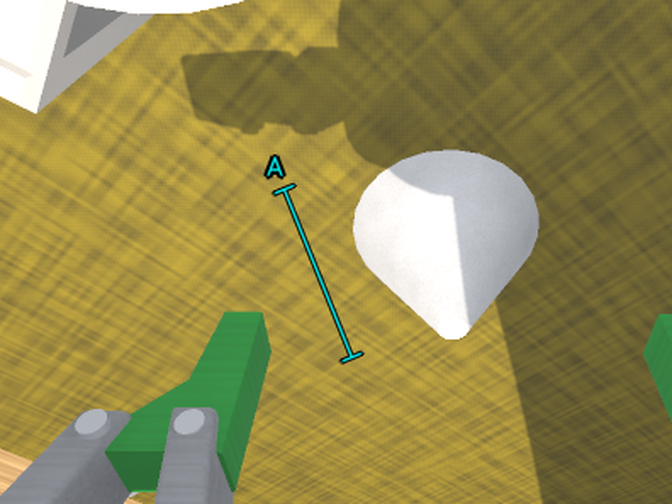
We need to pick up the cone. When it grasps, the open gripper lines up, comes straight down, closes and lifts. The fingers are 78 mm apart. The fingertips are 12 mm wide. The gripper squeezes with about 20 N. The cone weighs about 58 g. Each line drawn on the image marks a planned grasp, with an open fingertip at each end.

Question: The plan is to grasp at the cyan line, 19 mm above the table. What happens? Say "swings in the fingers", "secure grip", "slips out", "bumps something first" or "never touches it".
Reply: never touches it
